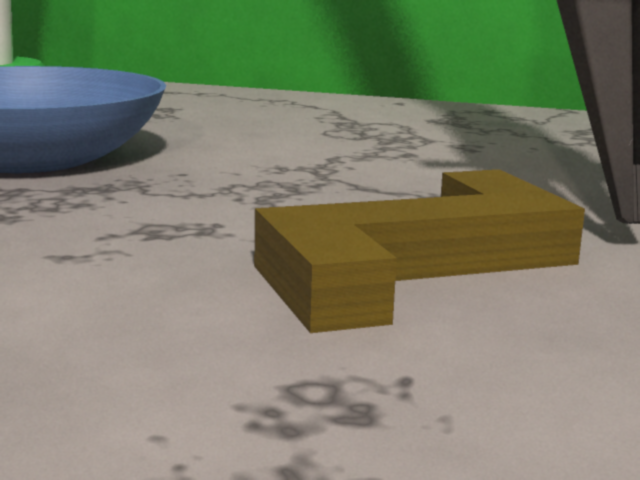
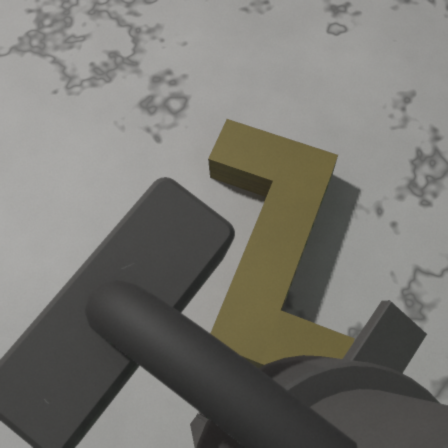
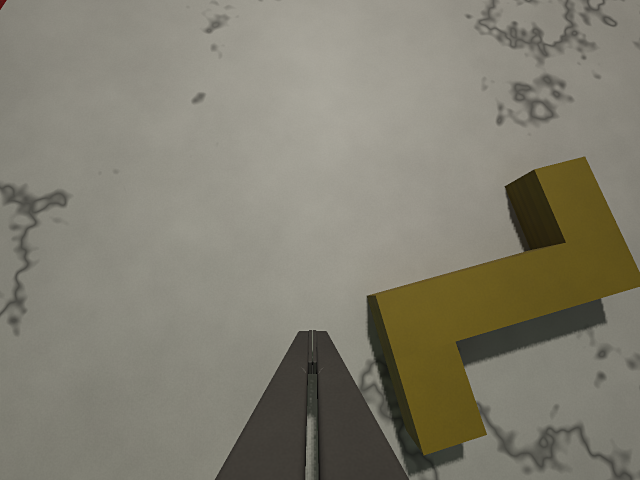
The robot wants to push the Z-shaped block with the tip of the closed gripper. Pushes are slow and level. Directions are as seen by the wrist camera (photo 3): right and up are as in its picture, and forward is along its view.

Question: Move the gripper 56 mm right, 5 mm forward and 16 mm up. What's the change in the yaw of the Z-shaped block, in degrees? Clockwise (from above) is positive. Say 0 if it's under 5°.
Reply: 0

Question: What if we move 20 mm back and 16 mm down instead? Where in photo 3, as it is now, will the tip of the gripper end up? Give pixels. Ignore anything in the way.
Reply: (311, 391)
